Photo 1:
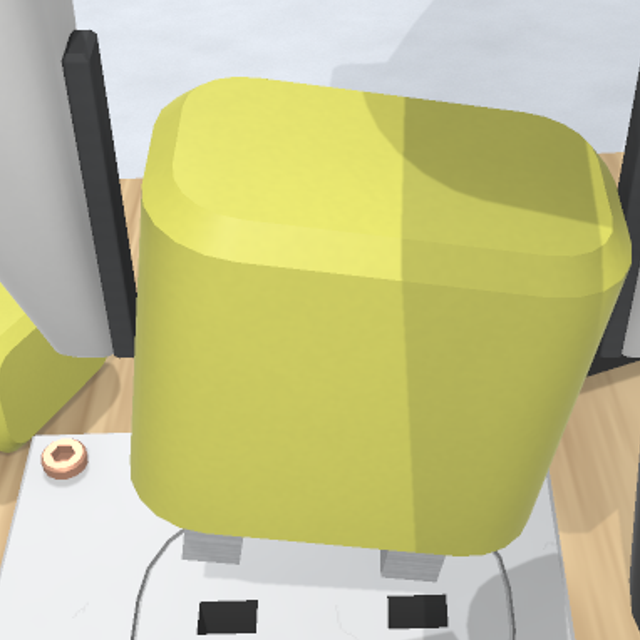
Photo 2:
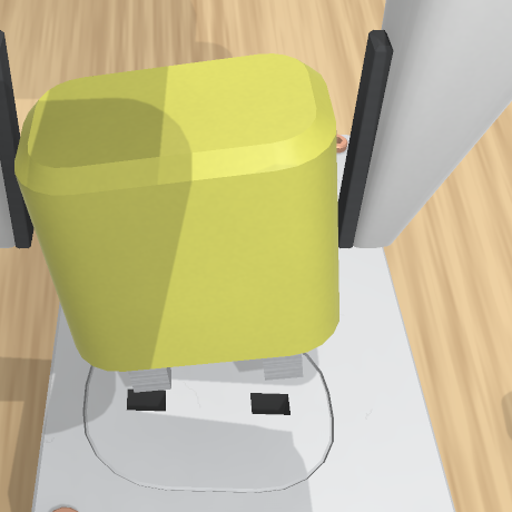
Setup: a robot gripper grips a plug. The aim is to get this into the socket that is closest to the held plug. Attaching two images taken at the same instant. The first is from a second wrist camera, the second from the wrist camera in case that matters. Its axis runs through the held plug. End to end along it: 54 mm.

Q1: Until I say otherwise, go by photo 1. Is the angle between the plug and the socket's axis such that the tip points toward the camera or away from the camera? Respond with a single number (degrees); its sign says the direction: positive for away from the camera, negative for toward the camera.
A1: 1
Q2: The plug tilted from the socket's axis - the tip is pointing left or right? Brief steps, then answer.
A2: Tip at (310, 559)
50 mm back along its center line: (386, 204)
If it were straight, that would be at (267, 198)
The difference has a component of 117.1 px right
At about 11.91 px/mm, that's 117.1 / 11.91 = 9.8 mm
Its back end leans asin(9.8 / 50) = 11° that way, so its tip points left
So: left
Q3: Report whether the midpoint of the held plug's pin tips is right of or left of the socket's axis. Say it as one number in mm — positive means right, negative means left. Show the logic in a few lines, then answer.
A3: Tip at (310, 559), socket at (322, 614)
Gap along the axis ≈ 8.8 mm
Pushed straight in, it lands at (315, 604)
Its miss has a component of 5.4 px left
Scale that way ≈ 8.63 px/mm
Offset = 5.4 / 8.63 = 0.6 mm
So: -0.6
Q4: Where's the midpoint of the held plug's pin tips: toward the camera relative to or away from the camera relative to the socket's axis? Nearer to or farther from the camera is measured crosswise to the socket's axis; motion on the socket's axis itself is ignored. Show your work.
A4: Photo 1: tip at (310, 559), socket at (322, 614)
Photo 2: tip at (217, 377), socket at (208, 401)
Let g be the gap along the axis, d the offset away from photo 1's camera, and s the offset to the right in photo 1
s ≈ -0.6 mm
In photo 1 it looks 6.2 mm out along the axis: 0.57 g + 0.82 d = 6.2
In photo 2 it looks 4.3 mm out along the axis: 0.6 g - 0.78 d - 0.2 s = 4.3
Solving: g = 8.8 mm, d = 1.4 mm
So: away
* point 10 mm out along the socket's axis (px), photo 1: (316, 562)
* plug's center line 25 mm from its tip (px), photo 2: (199, 273)
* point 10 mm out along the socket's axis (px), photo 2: (213, 366)
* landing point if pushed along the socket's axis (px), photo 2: (213, 408)
